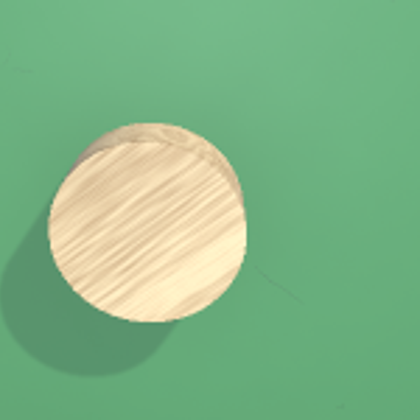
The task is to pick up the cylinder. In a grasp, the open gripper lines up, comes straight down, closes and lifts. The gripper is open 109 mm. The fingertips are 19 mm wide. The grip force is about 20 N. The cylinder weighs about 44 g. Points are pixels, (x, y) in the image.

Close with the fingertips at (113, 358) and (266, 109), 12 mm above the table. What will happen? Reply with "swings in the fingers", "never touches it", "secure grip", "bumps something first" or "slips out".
secure grip
